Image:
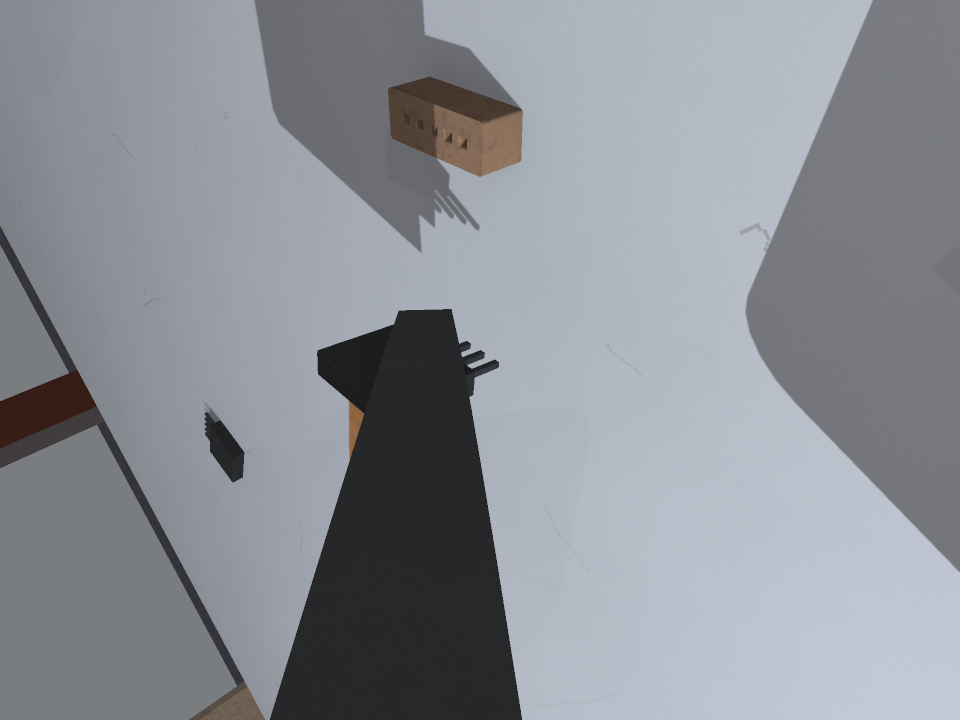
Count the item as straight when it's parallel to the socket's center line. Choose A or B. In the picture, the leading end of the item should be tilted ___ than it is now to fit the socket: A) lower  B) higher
B
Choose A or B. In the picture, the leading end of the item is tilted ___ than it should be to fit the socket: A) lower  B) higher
A
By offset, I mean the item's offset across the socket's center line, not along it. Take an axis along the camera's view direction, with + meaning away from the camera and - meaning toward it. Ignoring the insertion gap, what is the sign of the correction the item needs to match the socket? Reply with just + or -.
-
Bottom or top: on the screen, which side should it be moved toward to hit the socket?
top
